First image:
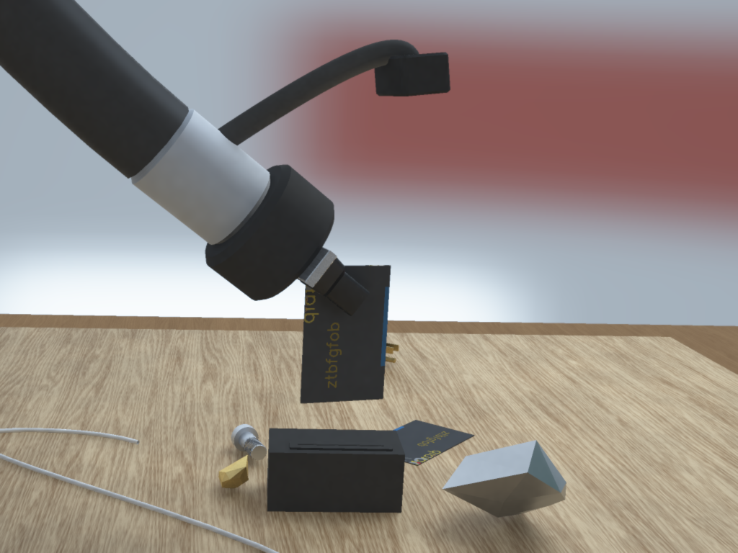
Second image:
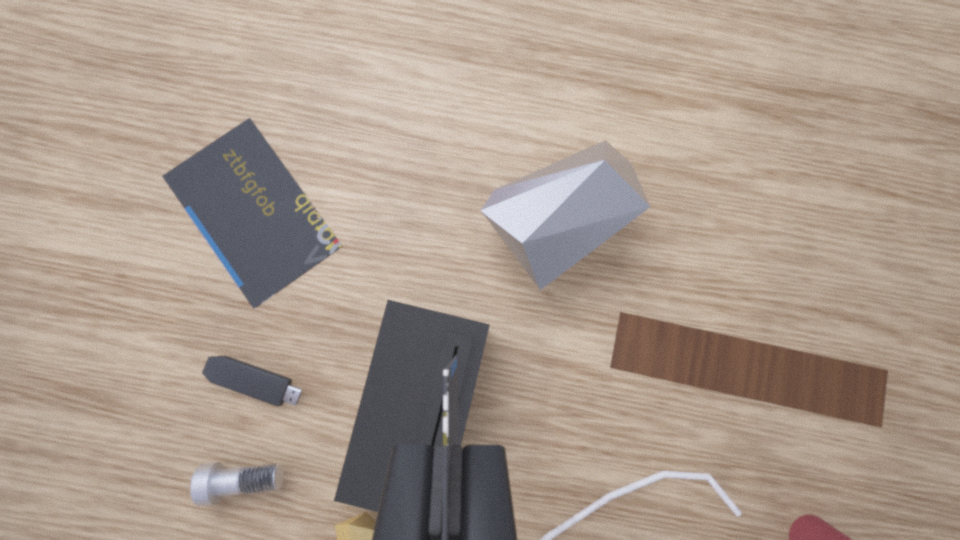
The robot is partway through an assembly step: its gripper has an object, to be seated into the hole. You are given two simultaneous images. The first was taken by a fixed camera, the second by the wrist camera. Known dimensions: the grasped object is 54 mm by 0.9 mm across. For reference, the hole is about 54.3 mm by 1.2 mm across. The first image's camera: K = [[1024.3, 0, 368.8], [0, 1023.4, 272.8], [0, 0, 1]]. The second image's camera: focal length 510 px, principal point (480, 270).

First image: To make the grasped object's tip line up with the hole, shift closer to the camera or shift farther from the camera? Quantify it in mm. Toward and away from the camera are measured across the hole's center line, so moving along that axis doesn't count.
farther, 7.9 mm

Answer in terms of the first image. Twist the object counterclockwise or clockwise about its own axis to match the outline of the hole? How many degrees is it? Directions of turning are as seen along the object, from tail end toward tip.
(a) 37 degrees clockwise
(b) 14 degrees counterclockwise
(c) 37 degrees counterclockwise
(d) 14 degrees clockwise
d
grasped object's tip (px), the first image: (342, 401)
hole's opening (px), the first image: (340, 445)
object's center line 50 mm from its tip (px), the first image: (346, 323)
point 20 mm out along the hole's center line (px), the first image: (342, 414)
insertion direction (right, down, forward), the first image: [-0.05, 0.98, 0.18]
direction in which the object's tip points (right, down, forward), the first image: [-0.05, 0.98, 0.18]
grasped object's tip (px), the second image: (456, 432)
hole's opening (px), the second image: (441, 410)
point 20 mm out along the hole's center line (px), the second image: (438, 418)
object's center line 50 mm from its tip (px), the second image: (451, 467)
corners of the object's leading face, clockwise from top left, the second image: (455, 359), (458, 359), (457, 508), (455, 508)
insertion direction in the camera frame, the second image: [-0.02, 0.13, 0.99]
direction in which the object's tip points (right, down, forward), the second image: [-0.02, 0.13, 0.99]
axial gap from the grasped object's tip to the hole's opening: 31.4 mm
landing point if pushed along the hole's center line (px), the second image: (458, 418)
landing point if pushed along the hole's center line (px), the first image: (339, 449)
